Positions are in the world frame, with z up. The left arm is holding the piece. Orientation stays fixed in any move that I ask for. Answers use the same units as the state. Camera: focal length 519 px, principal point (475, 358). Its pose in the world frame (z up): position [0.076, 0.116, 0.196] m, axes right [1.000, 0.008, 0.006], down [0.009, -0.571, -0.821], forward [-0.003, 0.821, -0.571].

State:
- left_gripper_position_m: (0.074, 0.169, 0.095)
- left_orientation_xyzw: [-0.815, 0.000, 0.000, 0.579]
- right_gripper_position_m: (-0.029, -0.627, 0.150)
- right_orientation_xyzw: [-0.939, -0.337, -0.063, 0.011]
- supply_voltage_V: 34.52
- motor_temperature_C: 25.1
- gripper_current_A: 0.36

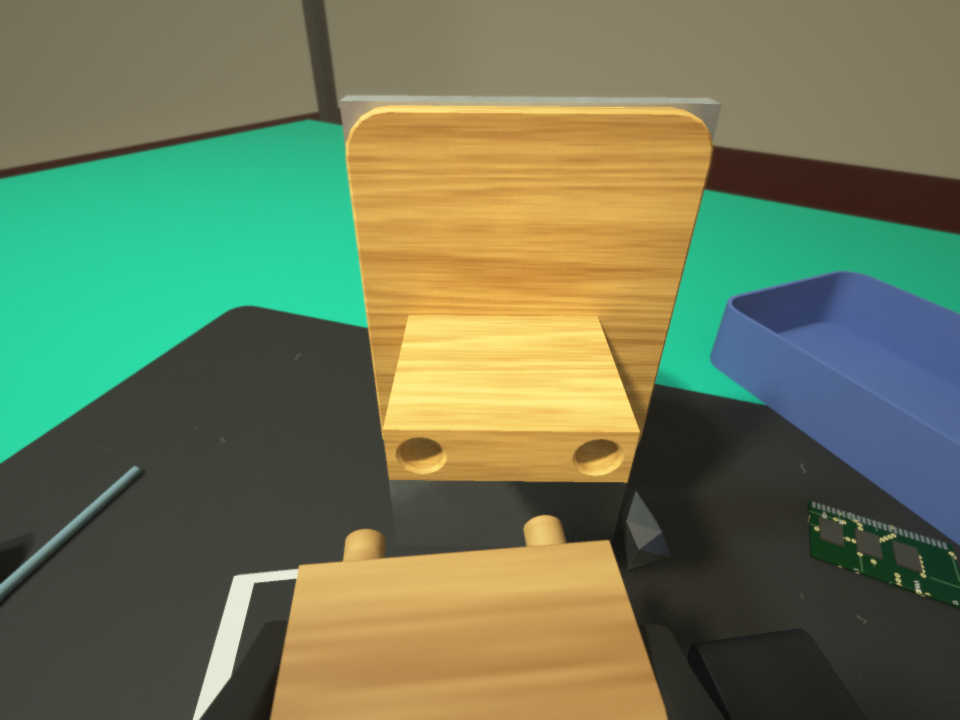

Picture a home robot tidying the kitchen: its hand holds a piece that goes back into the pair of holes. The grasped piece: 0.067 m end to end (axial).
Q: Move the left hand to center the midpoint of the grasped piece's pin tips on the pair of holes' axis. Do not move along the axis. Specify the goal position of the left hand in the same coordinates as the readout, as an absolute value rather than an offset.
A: (0.086, 0.169, 0.109)
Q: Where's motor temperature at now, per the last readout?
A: 25.1 C
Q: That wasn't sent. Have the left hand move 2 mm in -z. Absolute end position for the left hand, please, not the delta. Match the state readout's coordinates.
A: (0.074, 0.169, 0.093)
